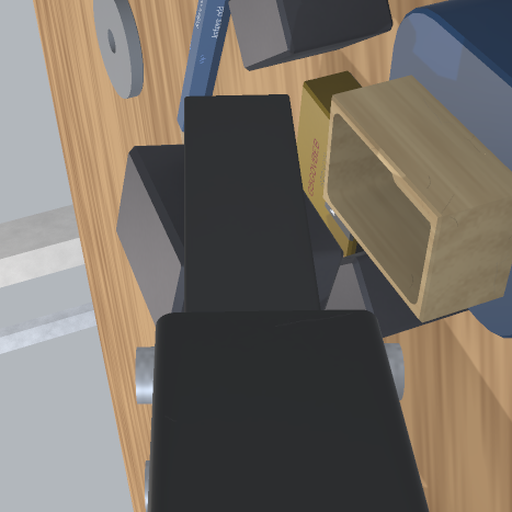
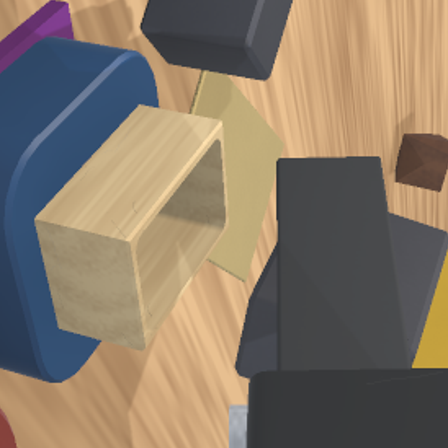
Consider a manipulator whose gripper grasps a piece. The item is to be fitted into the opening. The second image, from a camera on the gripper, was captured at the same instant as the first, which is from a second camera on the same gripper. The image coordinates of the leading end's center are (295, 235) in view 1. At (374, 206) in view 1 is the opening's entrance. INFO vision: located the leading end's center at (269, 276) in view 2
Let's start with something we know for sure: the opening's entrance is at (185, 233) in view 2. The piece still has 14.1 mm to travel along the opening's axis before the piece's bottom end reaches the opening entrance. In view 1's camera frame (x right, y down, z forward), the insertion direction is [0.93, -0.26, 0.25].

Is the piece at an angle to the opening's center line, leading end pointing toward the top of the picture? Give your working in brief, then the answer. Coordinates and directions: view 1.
Leading end at (295, 235)
20 mm back along its center line: (159, 245)
If it were straight, that would be at (161, 274)
The difference has a component of 28.5 px toward the top of the picture
At about 7.5 px/mm, that's 28.5 / 7.5 = 3.8 mm
Its tail end leans asin(3.8 / 20) = 11° that way, so its leading end points toward the bottom of the picture
Final answer: No
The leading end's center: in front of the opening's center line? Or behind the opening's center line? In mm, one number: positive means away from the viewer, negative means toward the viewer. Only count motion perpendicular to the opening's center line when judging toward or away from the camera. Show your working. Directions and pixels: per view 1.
View 1: leading end at (295, 235), opening at (374, 206)
View 2: leading end at (269, 276), opening at (185, 233)
Let g be the gap along the axis, d the offset away from view 1's camera, and s the offset downward in view 1
s ≈ 0.9 mm
In view 1 it looks 11.4 mm out along the axis: 0.9 g + 0.43 d = 11.4
In view 2 it looks 3.2 mm across the axis (down is positive): -1.0 d - 0.06 s = 3.2
Solving: g = 14.2 mm, d = -3.3 mm
Final answer: -3.3
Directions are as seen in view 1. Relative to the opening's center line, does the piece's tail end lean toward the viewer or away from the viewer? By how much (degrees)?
5° toward
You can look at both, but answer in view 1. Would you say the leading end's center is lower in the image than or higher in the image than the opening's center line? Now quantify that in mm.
0.9 mm lower
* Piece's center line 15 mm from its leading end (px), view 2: (372, 311)
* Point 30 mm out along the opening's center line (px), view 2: (386, 280)
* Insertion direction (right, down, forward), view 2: [-0.93, -0.23, 0.29]
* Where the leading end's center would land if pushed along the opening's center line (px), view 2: (177, 254)
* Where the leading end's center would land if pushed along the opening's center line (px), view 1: (385, 209)
